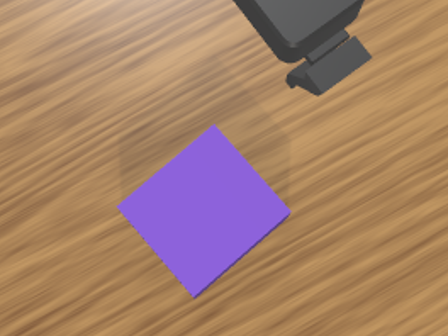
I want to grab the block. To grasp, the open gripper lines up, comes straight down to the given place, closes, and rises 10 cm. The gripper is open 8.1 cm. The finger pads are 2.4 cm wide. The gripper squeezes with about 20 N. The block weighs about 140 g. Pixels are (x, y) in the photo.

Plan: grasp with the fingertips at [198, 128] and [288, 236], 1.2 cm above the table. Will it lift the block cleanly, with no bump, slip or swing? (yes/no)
yes
